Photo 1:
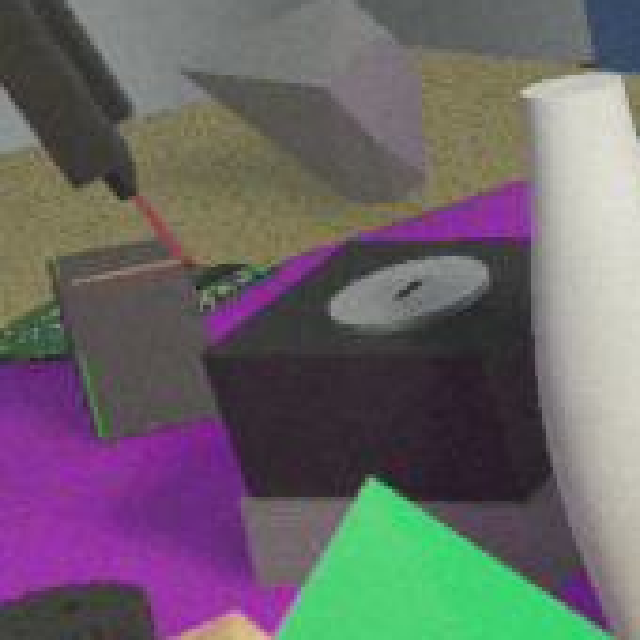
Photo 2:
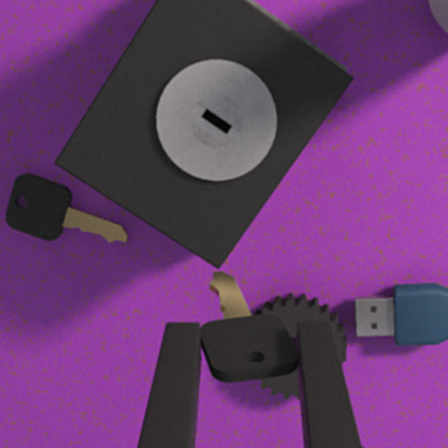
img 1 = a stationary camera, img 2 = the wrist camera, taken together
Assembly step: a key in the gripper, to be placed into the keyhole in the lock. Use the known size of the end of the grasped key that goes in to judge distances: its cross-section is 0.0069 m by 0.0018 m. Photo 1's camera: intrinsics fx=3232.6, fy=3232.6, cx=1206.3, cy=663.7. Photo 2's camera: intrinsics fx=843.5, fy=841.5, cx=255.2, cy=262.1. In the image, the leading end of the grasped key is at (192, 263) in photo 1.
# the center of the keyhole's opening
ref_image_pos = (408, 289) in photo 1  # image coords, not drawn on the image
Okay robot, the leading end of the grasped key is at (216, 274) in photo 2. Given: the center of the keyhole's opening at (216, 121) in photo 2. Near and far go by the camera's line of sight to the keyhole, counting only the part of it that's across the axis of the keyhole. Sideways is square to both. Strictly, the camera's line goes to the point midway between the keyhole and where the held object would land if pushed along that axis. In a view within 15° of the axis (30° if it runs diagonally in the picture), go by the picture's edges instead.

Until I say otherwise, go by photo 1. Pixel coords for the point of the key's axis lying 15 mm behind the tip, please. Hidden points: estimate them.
(146, 202)

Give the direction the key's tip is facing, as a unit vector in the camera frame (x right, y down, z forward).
[0.32, 0.63, 0.70]

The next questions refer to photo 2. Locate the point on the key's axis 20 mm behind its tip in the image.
(236, 320)

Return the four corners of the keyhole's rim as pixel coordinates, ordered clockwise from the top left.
(206, 108), (232, 125), (226, 134), (200, 116)

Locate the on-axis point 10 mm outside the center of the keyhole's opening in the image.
(215, 126)

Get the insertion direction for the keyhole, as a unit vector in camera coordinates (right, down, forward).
[-0.02, -0.28, 0.96]

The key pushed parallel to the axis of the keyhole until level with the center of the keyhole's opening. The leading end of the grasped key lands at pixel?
(217, 257)

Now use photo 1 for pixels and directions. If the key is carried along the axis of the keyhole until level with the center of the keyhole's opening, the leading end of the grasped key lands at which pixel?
(218, 337)

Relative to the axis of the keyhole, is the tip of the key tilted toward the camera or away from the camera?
away

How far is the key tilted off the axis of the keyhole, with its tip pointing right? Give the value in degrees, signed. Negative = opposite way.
15

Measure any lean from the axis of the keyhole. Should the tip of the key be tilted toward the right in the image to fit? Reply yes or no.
no

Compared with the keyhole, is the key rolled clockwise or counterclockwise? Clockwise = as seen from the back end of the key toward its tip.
counterclockwise

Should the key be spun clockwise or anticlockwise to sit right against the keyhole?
clockwise

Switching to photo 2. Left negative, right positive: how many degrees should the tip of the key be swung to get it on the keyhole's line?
14°
